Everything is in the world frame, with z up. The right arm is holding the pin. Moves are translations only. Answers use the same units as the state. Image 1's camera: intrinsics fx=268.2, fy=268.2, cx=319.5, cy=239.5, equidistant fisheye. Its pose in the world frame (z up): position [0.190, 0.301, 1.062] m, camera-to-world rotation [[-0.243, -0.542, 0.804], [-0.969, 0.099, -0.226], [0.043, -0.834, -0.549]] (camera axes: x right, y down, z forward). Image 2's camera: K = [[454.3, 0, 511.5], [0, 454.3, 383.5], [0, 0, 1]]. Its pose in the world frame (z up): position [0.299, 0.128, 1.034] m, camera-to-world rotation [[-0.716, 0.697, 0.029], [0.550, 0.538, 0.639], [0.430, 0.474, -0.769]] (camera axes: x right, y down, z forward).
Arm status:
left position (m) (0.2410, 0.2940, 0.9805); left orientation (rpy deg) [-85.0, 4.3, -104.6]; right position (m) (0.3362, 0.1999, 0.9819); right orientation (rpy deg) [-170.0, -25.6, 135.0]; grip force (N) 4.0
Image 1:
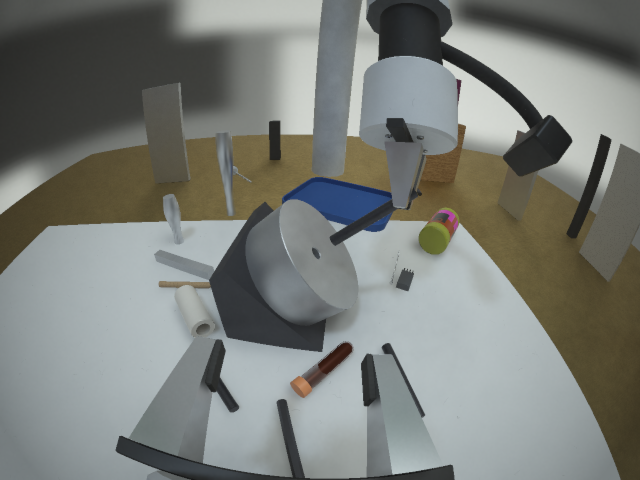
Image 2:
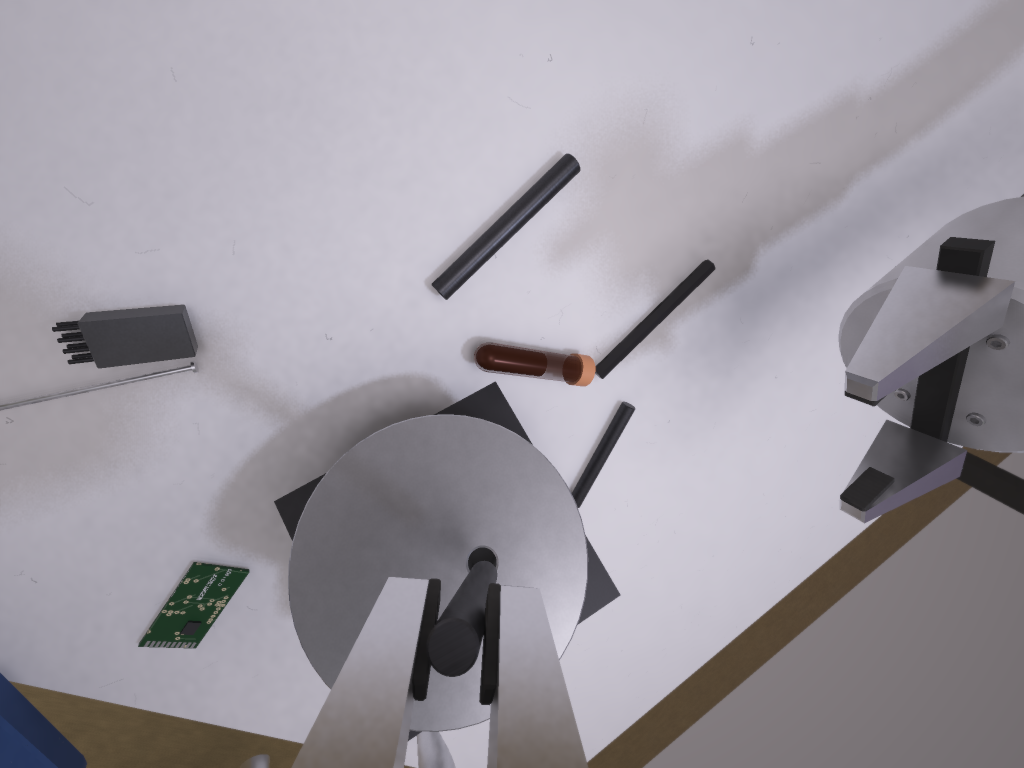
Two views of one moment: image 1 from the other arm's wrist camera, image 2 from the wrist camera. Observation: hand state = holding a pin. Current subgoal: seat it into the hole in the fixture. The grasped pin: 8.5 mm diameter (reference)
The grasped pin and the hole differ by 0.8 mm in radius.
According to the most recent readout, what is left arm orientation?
[-85.0, 4.3, -104.6]
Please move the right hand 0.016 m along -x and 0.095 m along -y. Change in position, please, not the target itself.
(-0.0160, -0.0950, 0.0000)
